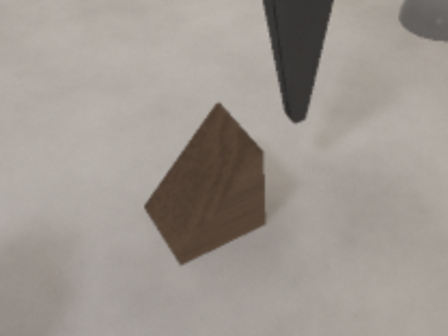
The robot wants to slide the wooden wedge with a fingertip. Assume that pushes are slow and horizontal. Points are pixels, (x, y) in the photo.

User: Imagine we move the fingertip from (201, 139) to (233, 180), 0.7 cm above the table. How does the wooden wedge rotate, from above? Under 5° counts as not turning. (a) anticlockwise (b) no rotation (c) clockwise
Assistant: c

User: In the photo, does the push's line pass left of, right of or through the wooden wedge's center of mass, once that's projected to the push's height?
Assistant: Right of it

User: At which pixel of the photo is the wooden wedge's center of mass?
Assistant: (214, 187)

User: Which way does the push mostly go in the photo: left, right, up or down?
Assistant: down
